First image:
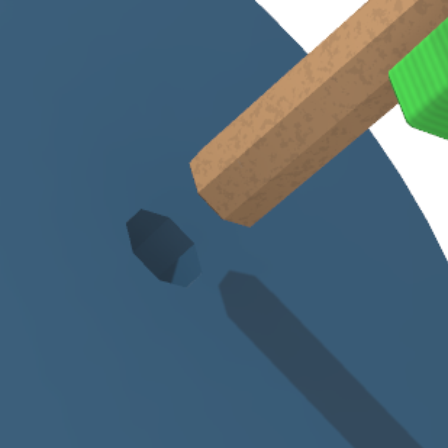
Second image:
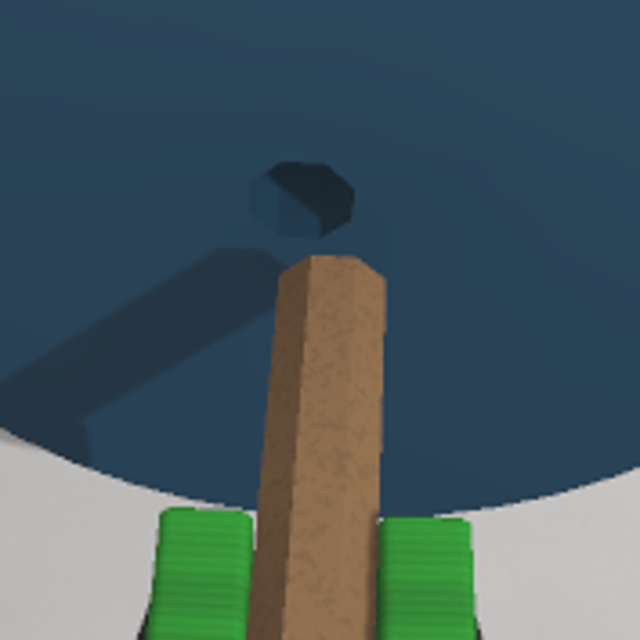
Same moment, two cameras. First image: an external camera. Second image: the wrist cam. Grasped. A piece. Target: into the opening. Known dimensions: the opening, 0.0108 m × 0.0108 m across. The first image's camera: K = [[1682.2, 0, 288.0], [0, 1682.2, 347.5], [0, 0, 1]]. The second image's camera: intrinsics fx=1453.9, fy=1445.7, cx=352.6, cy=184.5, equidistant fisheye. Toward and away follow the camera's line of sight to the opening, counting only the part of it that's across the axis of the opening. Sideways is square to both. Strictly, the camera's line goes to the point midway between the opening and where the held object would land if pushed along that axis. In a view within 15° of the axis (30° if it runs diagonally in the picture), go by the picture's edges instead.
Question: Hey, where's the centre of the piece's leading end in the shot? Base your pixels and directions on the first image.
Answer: [224, 189]
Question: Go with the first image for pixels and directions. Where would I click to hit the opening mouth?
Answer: [164, 248]
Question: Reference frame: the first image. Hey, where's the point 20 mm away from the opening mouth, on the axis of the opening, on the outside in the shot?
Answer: [268, 151]
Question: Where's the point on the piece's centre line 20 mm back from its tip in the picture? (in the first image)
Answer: [336, 92]
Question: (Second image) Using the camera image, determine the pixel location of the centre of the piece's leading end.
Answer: [332, 288]
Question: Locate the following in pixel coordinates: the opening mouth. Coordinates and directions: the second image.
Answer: [301, 201]
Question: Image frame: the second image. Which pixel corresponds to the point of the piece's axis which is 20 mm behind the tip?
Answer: [322, 450]
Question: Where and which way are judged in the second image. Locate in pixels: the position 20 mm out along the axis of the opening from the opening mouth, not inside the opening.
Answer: [292, 347]
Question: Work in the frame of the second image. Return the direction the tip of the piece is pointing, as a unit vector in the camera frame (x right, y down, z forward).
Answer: [0.04, -0.70, 0.71]
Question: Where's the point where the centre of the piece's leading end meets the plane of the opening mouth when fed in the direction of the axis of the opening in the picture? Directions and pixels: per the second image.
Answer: [334, 227]
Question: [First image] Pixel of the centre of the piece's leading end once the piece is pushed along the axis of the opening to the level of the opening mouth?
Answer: [180, 230]
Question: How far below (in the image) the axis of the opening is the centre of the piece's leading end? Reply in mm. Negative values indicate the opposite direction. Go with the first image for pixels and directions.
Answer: -0.3
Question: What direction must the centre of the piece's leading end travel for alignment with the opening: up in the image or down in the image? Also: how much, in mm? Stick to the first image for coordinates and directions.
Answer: 0.3 mm down
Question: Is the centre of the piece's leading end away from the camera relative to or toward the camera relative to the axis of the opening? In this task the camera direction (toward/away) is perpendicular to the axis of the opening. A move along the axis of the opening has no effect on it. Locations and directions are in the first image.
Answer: Away
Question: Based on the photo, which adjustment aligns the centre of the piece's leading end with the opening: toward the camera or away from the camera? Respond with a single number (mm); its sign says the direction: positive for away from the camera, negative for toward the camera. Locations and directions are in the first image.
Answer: -5.1
